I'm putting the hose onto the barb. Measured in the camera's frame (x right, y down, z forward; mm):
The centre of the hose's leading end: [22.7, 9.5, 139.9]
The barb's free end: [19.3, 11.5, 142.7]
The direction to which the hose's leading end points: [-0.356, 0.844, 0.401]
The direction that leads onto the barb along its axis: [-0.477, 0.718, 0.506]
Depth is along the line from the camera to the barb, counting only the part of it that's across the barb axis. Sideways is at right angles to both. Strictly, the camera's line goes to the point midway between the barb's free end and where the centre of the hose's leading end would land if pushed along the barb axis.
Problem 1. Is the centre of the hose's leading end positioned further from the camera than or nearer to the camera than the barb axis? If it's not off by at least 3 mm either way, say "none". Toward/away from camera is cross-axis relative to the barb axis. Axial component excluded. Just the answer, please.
none
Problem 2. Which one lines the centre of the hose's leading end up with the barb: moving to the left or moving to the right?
Left
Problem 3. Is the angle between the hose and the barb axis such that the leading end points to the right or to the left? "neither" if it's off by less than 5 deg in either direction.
Right
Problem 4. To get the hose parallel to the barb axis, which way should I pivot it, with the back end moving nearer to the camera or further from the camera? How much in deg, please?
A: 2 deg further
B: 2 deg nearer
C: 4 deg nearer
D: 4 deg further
C
